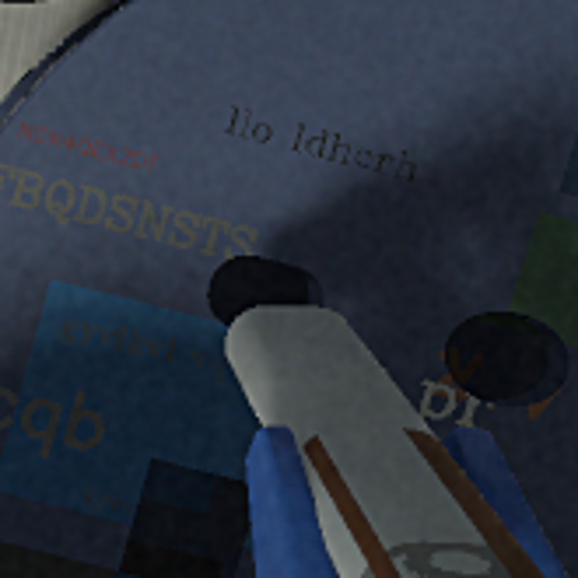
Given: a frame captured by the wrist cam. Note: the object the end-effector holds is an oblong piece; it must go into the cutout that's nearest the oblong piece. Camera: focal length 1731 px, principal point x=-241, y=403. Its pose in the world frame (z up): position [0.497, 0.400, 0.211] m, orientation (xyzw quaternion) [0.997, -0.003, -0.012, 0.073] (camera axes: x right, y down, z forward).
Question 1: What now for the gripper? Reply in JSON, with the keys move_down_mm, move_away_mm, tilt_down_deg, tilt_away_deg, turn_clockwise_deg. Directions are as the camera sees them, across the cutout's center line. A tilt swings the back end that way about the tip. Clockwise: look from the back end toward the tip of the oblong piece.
{"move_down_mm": -3.4, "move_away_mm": 1.9, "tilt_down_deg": -12, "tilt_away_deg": 1, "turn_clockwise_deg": 13}

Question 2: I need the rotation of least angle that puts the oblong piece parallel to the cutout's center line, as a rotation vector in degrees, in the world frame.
[-11, 4, 0]

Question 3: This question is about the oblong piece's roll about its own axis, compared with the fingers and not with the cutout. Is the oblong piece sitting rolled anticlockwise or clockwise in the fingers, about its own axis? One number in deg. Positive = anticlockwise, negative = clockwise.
0.9

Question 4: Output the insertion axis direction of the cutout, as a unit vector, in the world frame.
[0.00, 0.00, -1.00]

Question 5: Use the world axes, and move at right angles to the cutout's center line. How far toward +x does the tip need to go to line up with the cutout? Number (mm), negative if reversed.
3.0

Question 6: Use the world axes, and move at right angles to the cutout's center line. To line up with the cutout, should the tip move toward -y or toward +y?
+y

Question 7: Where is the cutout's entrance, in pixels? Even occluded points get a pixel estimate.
x=265, y=297

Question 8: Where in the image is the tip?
x=287, y=342

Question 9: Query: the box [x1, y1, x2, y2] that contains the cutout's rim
[207, 254, 323, 340]

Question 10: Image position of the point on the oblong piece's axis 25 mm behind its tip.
x=345, y=432

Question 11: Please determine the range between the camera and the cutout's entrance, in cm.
19.1 cm

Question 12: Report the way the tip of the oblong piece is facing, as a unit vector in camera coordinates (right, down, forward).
[0.10, -0.33, 0.94]

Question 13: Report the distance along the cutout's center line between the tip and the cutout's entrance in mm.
19.3 mm

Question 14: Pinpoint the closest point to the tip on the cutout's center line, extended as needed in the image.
x=320, y=315

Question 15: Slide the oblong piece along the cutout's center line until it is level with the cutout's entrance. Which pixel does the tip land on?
x=236, y=322

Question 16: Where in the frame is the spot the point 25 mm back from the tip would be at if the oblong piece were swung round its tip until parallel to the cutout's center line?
x=374, y=376
